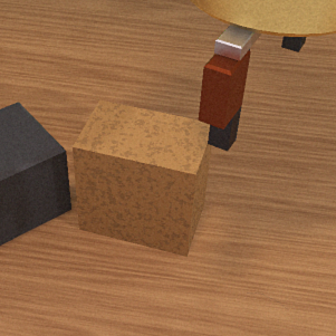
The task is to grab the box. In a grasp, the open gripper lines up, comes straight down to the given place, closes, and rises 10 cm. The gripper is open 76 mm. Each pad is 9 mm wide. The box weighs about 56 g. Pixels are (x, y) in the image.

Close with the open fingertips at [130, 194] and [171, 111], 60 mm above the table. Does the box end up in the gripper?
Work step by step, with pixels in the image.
Way in: clear.
The fingers overlap it by 10 mm from their tips.
Width at the pads: 44 mm
Once gripped, the pads press on it head-on.
Weight: about 56 g
Center of mass: [143, 178], 5 mm horizontally from the middle of where it's gripped
The pads can hold that.
Answer: Yes
